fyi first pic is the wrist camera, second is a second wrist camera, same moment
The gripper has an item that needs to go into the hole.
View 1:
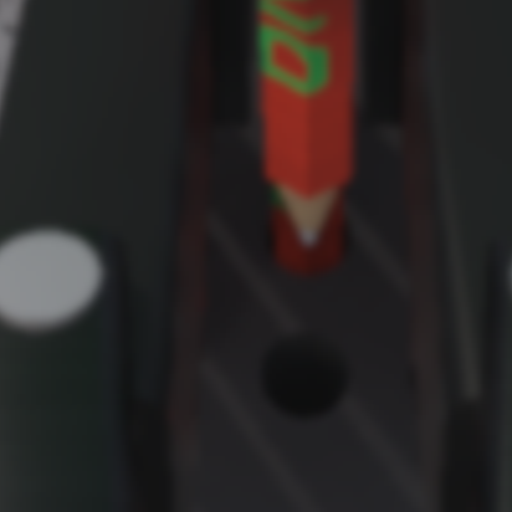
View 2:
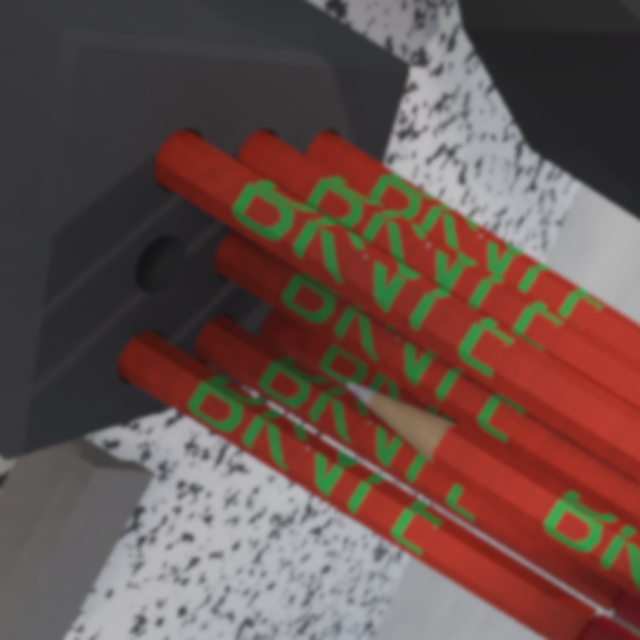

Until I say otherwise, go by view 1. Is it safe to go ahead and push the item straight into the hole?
Yes. It's lined up and straight, so slide it straight in.
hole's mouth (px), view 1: (304, 374)
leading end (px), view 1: (309, 240)
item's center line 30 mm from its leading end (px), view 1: (308, 66)
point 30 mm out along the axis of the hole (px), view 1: (304, 238)
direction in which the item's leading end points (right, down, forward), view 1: [0.00, 0.60, 0.80]
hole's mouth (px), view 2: (160, 264)
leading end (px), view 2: (348, 384)
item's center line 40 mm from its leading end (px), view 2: (603, 543)
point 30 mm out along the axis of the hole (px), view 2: (352, 383)
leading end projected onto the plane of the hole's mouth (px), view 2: (160, 267)
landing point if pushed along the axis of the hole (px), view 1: (309, 374)
